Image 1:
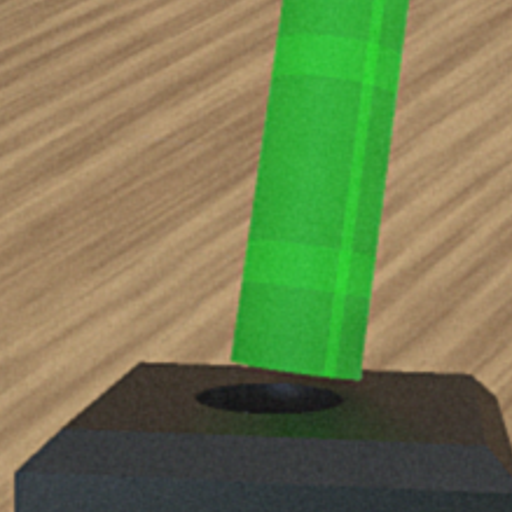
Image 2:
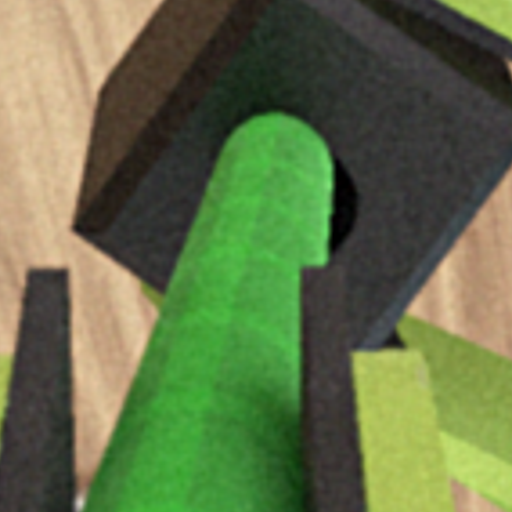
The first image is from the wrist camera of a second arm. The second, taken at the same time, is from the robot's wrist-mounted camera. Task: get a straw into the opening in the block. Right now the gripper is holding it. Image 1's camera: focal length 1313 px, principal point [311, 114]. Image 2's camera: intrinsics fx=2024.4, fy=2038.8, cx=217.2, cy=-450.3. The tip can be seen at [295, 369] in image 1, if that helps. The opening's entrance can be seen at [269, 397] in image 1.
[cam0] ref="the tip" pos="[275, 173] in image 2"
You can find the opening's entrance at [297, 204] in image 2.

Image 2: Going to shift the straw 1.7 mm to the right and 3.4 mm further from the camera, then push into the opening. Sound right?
No. Swing the straw's back end 3 degrees to the right and 10 degrees further from the camera, pivoting on its tip. Then make that move, and slide it straight in.
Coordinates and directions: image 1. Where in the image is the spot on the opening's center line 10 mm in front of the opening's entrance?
[272, 258]
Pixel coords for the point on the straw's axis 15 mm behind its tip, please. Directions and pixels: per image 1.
[322, 170]
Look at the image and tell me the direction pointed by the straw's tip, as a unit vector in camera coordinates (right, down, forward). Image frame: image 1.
[-0.14, 0.98, -0.15]
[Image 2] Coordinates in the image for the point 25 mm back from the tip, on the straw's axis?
[260, 234]
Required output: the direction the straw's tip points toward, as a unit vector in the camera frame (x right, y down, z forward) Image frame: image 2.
[0.07, 0.12, 0.99]
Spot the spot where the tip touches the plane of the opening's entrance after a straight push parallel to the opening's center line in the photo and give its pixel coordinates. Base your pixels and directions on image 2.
[274, 167]
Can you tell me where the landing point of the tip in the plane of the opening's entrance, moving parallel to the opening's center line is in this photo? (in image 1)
[294, 388]
